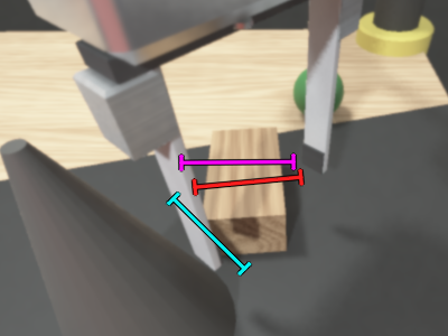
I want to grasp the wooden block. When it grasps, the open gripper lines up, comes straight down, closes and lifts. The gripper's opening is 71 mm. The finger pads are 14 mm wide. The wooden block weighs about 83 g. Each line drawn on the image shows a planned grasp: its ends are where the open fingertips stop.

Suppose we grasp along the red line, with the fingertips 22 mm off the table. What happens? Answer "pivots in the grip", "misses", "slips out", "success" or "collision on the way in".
success
